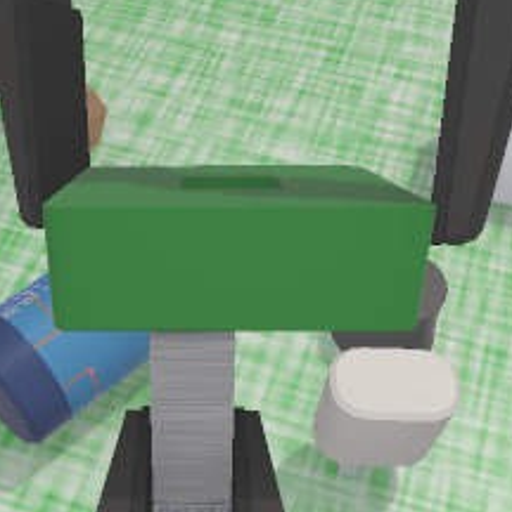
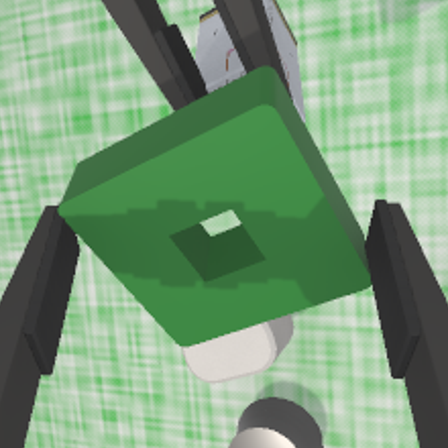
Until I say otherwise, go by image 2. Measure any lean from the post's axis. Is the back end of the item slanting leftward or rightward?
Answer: It slants leftward.
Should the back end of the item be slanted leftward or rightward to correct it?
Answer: It should be slanted rightward.
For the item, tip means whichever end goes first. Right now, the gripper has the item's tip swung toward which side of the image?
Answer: Right
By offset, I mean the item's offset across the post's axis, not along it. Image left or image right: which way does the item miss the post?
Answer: Image left
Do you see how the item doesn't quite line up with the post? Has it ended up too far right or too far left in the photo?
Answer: It's ended up too far left.
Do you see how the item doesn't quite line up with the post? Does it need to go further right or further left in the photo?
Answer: It needs to go further right.
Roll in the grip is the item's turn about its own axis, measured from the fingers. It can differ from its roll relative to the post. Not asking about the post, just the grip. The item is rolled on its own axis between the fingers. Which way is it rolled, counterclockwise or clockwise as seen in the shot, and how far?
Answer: Counterclockwise, 29°
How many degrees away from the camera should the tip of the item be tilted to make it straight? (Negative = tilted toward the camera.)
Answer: -3°
